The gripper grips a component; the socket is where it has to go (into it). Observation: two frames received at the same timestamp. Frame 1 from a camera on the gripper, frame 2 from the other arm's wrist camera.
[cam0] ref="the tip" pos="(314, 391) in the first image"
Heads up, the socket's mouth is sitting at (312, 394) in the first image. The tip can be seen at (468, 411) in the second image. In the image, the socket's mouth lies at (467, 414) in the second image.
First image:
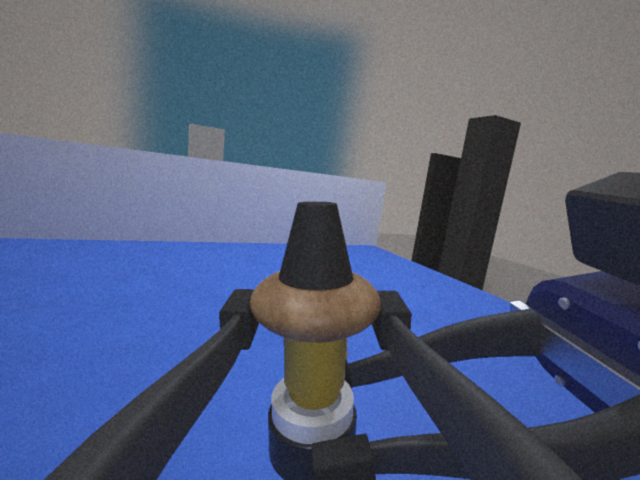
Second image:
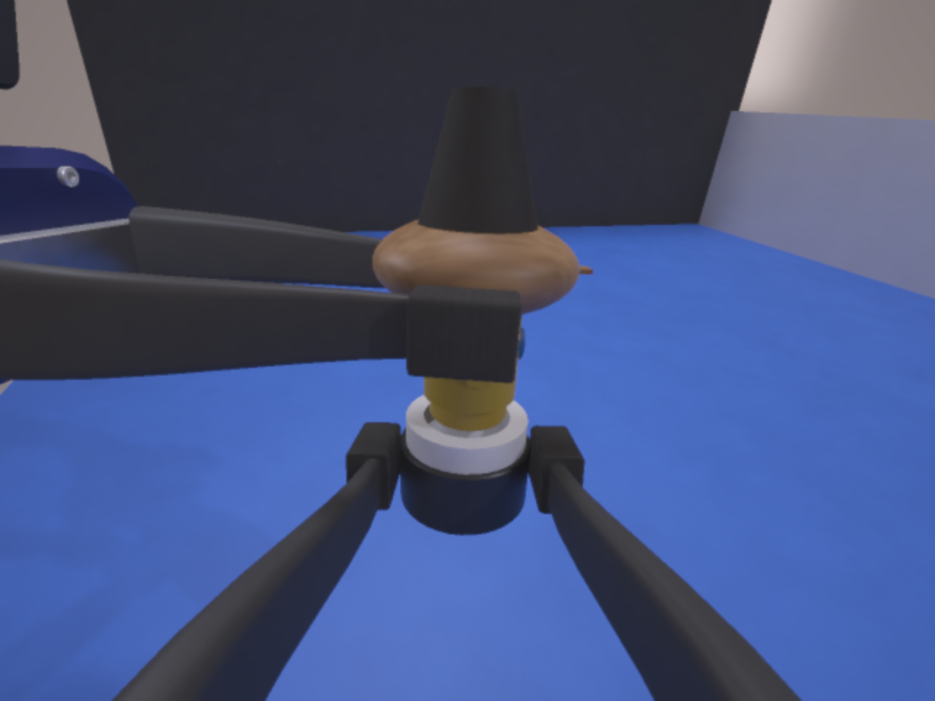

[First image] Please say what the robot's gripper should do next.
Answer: It's lined up and straight, so slide it straight in.

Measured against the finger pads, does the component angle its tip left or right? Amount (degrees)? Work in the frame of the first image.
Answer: left, 0.3°

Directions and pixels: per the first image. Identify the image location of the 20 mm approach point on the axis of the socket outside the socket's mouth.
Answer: (313, 347)

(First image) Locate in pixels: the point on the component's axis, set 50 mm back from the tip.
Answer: (316, 266)

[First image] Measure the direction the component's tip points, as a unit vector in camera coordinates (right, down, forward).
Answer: [-0.02, 0.98, 0.22]

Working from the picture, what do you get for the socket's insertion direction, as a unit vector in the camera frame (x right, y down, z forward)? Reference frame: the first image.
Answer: [-0.02, 0.98, 0.22]

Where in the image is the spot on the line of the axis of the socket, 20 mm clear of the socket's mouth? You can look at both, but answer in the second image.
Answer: (470, 341)

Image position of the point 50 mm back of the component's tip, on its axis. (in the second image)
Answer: (478, 207)

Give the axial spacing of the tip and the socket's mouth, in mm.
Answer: 1.1 mm

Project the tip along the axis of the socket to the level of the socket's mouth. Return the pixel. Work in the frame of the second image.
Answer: (467, 415)

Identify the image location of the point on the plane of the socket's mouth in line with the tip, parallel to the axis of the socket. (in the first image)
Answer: (314, 394)
